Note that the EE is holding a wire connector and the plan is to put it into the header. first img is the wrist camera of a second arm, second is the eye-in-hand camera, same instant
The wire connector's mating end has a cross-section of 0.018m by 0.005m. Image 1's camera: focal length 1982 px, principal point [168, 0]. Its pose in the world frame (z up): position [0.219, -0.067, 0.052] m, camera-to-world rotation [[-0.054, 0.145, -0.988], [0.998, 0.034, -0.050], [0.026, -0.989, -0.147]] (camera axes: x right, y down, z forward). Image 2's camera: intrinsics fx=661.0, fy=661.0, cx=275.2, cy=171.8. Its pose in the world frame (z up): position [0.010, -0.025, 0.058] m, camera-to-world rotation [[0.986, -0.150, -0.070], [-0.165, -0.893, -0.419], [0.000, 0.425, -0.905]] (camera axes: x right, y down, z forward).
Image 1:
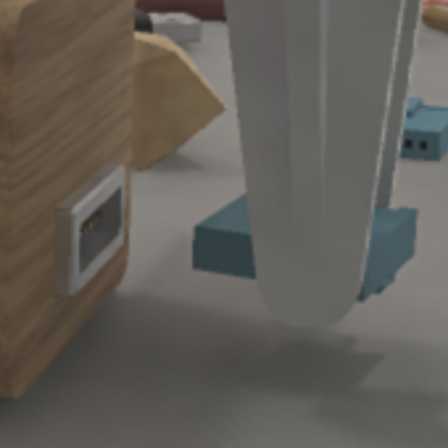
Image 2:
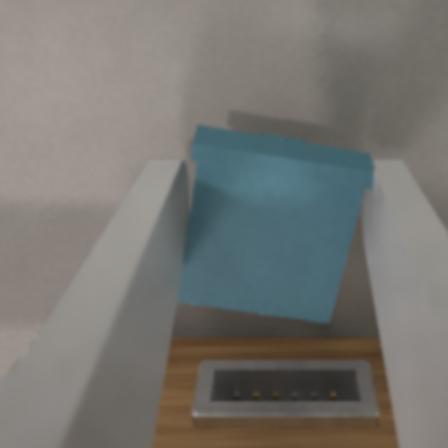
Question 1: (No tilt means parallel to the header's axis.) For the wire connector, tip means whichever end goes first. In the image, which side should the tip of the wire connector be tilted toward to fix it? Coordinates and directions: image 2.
Right

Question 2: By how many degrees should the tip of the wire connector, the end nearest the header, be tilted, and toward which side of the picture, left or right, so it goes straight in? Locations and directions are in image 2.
10° to the right

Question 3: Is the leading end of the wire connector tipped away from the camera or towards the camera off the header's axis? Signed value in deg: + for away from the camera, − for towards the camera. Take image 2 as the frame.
-1

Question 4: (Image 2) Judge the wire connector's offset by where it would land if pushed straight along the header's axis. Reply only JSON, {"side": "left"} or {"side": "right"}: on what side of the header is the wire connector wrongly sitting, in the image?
{"side": "left"}
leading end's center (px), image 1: [221, 226]
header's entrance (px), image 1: [100, 228]
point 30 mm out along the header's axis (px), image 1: [363, 251]
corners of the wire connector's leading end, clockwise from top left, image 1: [192, 225], [250, 187], [248, 228], [190, 268]
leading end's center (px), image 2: [253, 302]
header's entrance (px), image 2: [285, 385]
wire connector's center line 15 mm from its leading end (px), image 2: [276, 190]
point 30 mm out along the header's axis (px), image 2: [286, 174]
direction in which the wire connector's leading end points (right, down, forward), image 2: [-0.18, 0.90, 0.40]
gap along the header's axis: 13.2 mm
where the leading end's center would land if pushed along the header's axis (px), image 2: [255, 387]
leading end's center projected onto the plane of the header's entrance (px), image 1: [109, 217]
